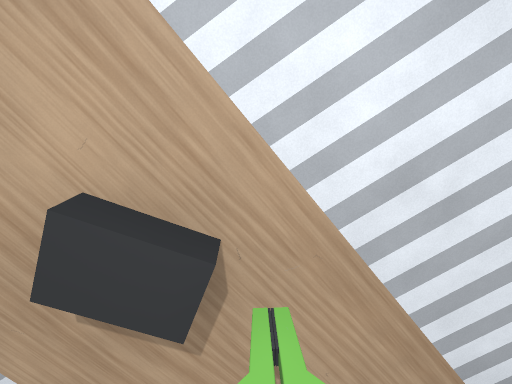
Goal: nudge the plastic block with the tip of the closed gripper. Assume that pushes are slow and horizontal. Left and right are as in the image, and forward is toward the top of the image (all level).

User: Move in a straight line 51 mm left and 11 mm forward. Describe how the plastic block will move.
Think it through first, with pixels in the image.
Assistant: The push goes from [270, 315] to [162, 299].
In the image, it goes mostly left.
The center of mass is at [132, 268]. Projected to the push's height, it's at [129, 272].
The push's line passes below the center of mass.
Pushing left, below the center of mass, turns it clockwise.
Answer: It slides, and turns clockwise by about 10° (seen from above).
